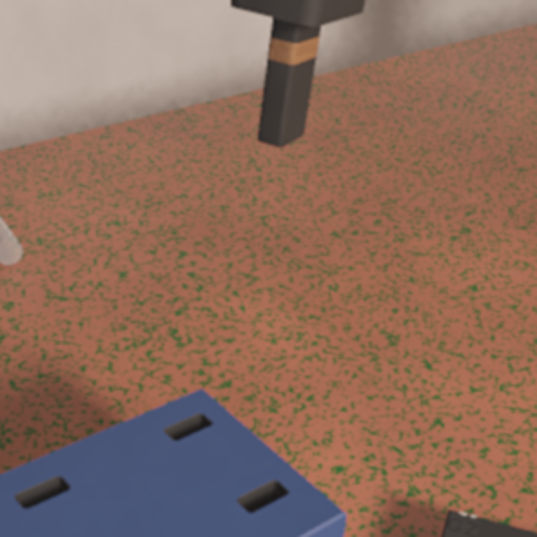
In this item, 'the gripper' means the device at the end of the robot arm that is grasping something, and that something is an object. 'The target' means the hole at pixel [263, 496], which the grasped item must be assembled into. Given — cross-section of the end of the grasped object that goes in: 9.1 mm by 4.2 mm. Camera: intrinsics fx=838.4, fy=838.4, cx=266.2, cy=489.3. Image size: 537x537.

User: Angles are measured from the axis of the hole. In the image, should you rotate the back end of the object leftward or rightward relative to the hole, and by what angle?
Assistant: Leftward, 5.8°
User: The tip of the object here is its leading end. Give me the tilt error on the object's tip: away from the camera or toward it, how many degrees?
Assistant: Toward the camera, 5.3°
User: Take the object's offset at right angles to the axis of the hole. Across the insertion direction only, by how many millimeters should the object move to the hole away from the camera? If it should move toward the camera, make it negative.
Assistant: -13.9 mm
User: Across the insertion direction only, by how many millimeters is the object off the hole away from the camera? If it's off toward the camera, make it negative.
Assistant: +13.9 mm
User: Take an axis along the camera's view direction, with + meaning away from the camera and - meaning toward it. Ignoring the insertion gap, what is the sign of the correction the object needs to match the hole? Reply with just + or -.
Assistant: -
